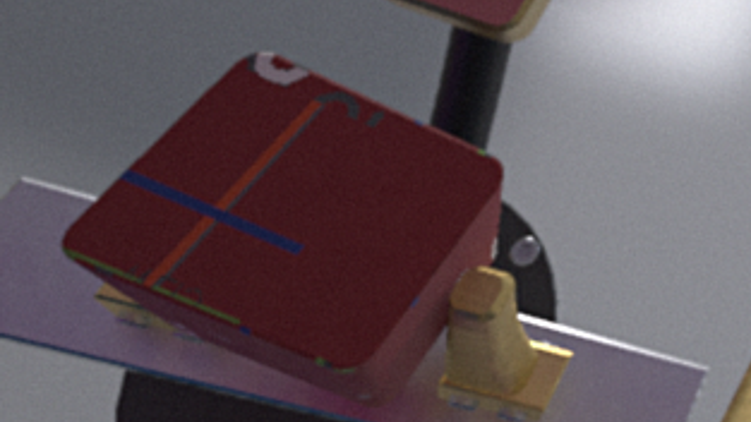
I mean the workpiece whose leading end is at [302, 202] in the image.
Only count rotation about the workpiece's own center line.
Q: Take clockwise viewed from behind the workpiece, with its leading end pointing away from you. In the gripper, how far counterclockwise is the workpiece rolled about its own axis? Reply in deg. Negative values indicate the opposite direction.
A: 7
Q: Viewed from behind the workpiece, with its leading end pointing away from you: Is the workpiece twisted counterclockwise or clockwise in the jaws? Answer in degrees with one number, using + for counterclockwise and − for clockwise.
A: 7
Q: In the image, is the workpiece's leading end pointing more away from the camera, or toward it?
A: toward
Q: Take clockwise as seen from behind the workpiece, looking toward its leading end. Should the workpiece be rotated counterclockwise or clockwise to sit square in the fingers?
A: clockwise
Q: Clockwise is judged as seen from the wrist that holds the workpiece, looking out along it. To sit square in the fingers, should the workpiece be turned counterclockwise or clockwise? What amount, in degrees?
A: clockwise, 7°
